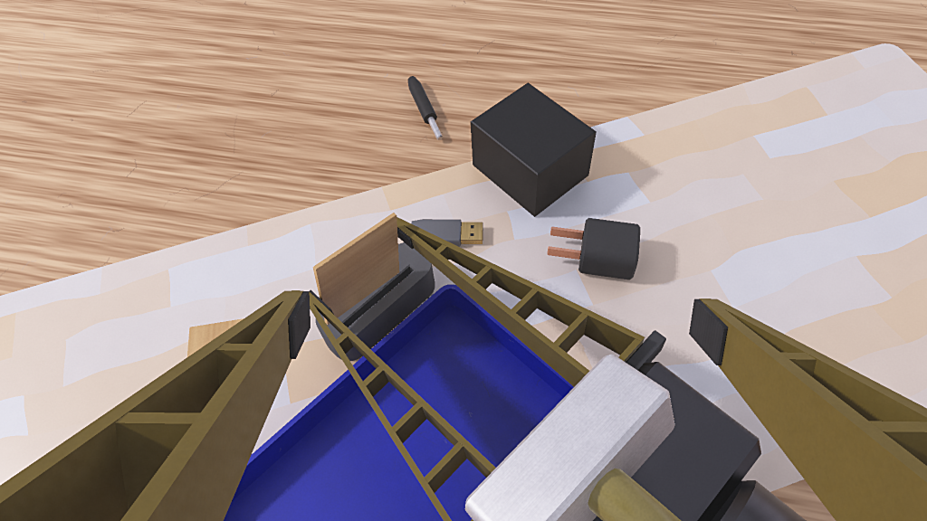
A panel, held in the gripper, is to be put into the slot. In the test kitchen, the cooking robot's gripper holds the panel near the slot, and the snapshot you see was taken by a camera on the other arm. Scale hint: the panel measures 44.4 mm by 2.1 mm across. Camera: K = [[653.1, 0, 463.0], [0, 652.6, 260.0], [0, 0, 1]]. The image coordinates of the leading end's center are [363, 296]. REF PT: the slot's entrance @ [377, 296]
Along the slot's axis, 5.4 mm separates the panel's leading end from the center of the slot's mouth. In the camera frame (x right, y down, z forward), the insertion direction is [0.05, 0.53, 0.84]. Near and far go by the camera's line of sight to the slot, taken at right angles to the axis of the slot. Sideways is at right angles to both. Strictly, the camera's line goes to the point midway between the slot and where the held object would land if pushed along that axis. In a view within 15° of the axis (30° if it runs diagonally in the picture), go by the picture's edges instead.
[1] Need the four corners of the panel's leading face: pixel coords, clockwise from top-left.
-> [325, 322], [396, 270], [399, 272], [327, 325]
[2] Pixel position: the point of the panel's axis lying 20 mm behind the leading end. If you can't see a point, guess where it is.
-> [360, 271]
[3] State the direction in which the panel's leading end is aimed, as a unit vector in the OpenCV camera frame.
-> [-0.05, 0.61, 0.79]
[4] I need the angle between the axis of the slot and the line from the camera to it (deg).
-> 31
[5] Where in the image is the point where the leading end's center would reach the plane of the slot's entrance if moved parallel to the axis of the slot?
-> [365, 302]
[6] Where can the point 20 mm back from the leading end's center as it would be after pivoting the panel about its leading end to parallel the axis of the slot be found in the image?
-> [355, 275]
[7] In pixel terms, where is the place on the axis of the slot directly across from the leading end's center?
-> [375, 291]
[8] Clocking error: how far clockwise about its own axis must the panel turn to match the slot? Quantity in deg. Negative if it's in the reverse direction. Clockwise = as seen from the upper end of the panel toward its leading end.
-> 0
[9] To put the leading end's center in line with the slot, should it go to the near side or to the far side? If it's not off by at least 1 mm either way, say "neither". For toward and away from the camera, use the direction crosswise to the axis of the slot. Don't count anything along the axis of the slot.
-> neither
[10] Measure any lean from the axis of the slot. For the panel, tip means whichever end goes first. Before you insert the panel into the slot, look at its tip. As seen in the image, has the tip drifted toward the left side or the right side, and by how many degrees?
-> The left side, 7 degrees
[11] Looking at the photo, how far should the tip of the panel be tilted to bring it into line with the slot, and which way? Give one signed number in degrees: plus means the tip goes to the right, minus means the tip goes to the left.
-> 7°
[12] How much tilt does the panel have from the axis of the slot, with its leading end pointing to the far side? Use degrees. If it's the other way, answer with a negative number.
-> -3
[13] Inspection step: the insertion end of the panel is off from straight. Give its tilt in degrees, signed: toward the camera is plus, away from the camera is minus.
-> 3°
